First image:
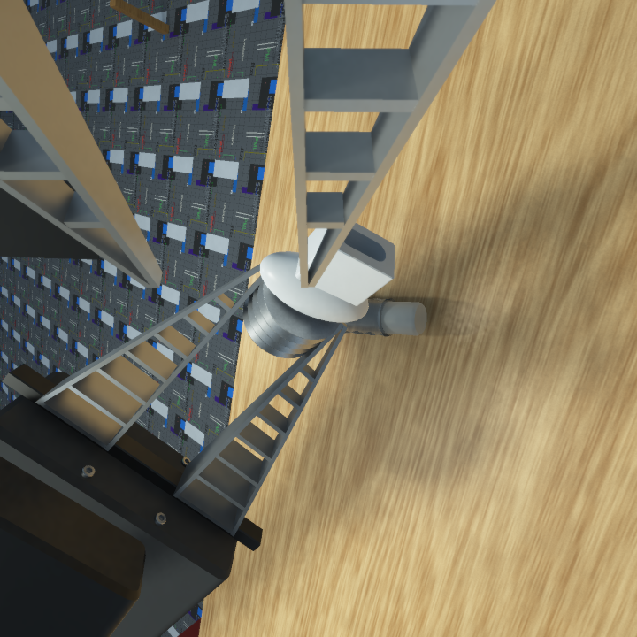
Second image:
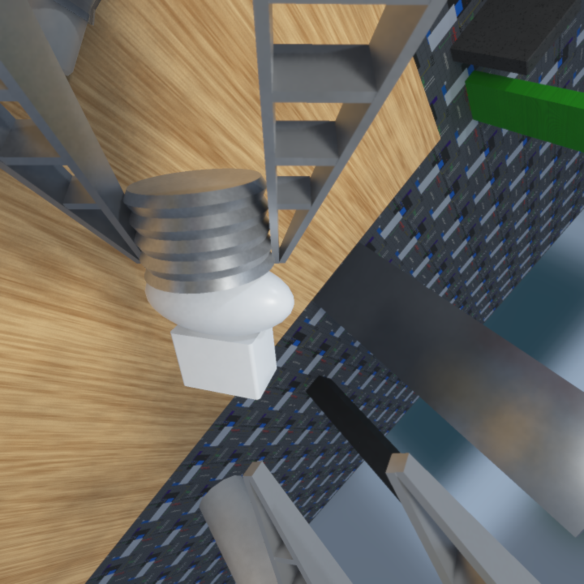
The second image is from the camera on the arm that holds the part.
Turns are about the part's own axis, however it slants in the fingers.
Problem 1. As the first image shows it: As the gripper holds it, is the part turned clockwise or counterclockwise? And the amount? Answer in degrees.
counterclockwise, 19 deg

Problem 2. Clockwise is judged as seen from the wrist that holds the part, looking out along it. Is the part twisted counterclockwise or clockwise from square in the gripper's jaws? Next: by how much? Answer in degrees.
clockwise, 19 deg

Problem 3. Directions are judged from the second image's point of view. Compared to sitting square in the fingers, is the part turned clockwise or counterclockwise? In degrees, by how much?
clockwise, 19 deg
